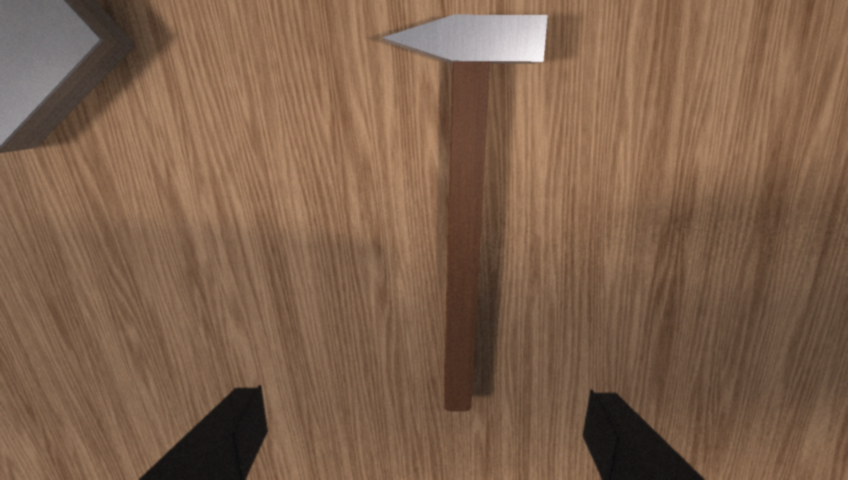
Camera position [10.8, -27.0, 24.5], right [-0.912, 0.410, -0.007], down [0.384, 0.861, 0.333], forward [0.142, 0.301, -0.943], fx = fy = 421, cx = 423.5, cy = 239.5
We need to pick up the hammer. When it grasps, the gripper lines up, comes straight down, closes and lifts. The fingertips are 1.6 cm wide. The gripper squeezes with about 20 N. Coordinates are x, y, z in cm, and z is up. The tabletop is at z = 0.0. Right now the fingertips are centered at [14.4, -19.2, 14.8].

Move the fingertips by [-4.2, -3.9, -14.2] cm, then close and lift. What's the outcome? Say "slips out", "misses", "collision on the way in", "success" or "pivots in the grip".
success

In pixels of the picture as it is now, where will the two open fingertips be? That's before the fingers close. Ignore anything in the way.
[384, 152] and [546, 154]
